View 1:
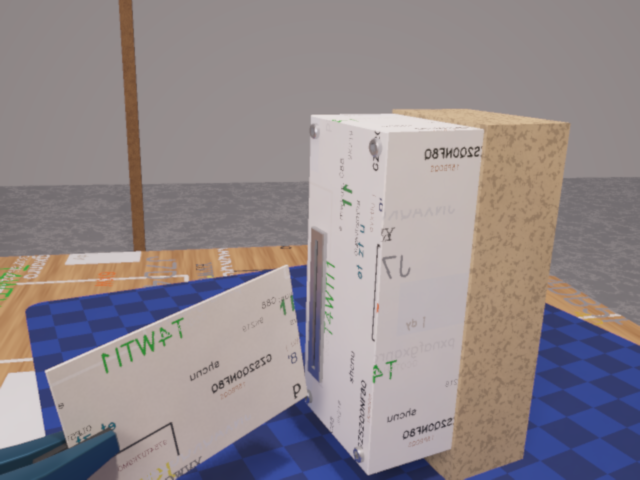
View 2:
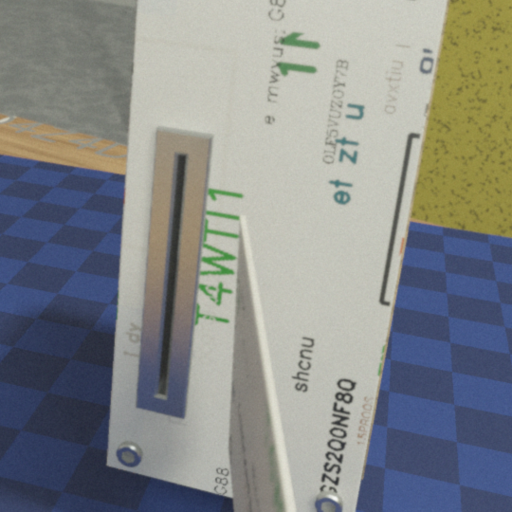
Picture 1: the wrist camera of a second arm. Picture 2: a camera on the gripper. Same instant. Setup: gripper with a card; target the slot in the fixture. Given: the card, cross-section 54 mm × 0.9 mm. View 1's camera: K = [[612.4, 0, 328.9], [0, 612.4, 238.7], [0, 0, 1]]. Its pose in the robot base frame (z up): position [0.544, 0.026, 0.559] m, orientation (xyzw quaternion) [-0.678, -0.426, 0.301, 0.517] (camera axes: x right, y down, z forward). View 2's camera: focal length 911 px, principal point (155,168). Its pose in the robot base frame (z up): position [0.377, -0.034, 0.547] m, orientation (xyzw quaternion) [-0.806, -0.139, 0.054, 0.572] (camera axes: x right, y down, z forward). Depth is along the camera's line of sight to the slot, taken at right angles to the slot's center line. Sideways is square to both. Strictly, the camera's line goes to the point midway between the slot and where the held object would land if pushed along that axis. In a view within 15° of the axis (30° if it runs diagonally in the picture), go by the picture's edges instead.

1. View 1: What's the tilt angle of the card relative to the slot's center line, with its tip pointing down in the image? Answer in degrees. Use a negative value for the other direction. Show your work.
Tip at (297,332)
50 mm back along its center line: (181,395)
If it were straight, that would be at (161,357)
The difference has a component of 39.2 px down in the image
At about 3.1 px/mm, that's 39.2 / 3.1 = 12.6 mm
Its rear end leans asin(12.6 / 50) = 15° that way, so its tip points up in the image
So: -15
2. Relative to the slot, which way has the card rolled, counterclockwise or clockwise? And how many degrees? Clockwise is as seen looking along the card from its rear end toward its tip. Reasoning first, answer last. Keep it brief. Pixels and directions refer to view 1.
Across its tip, its midline runs from (288,268) to (306,391)
Matched to the slot, that would run from (290,269) to (304,390)
So it's rolled about 3° counterclockwise
So: 3 deg counterclockwise
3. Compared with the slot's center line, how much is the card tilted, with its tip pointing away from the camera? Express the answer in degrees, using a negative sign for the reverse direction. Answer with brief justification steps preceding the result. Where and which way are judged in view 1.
If it were straight, the card would be seen about 68° from end-on
It's seen about 57° from end-on
Its rear end leans 68 - 57 = 11° closer to the camera, so its tip points farther from the camera
So: 11
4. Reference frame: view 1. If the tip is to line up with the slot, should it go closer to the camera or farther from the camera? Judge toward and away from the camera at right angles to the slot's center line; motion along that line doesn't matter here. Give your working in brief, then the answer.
View 1: tip at (297,332), slot at (314,306)
View 2: tip at (235,340), slot at (170,281)
Let g be the gap along the axis, d the offset away from view 1's camera, and s the offset downward in view 1
s ≈ 8.7 mm
In view 1 it looks 7.7 mm out along the axis: 0.91 g + 0.41 d - 0.01 s = 7.7
In view 2 it looks 16.0 mm across the axis (right is positive): -0.63 d + 0.78 s = 16.0
Solving: g = 15.1 mm, d = -14.6 mm
So: Farther
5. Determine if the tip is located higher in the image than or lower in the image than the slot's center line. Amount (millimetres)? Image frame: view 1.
8.7 mm lower
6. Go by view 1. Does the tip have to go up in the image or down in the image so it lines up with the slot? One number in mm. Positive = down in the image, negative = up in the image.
-8.7
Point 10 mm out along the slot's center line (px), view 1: (292,310)
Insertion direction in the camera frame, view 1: [0.89, -0.10, 0.45]
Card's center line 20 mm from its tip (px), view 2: (245,416)
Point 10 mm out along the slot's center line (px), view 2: (156,303)
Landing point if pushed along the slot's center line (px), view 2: (251,304)
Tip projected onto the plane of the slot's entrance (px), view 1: (333,325)
